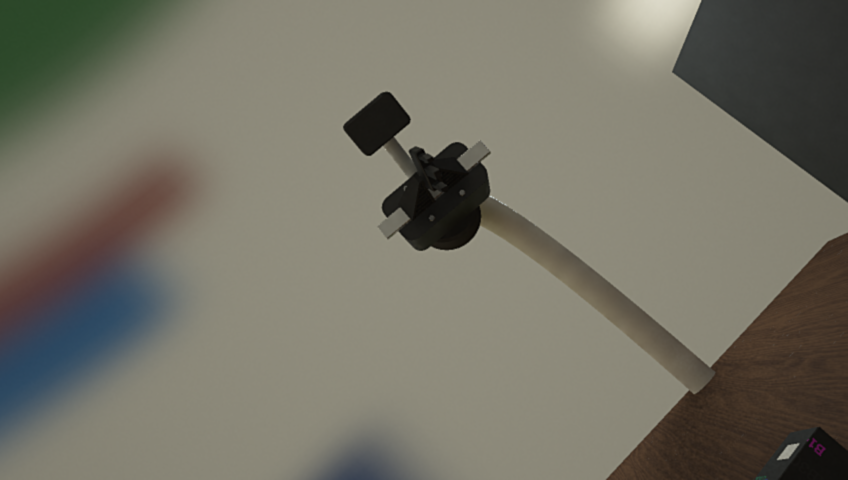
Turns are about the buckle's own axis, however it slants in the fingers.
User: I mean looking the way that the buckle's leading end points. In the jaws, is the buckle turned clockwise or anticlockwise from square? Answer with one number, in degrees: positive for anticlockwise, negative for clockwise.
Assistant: 12

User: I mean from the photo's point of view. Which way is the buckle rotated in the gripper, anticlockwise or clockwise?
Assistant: clockwise

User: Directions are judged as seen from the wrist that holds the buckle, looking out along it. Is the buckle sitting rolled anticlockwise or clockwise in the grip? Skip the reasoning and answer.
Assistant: anticlockwise

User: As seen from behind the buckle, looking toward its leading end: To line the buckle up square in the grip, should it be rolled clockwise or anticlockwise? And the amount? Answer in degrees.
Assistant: 12 deg clockwise
